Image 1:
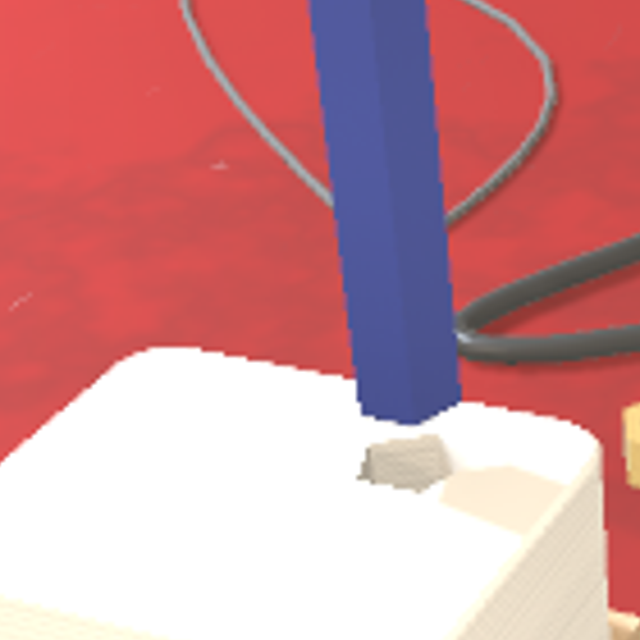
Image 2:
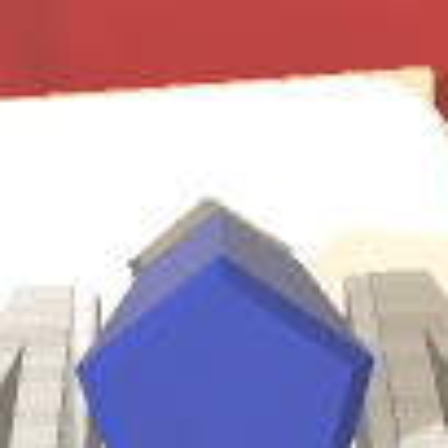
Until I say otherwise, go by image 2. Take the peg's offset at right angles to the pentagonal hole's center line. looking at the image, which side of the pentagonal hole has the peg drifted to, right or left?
right

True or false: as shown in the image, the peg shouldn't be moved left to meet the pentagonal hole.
False
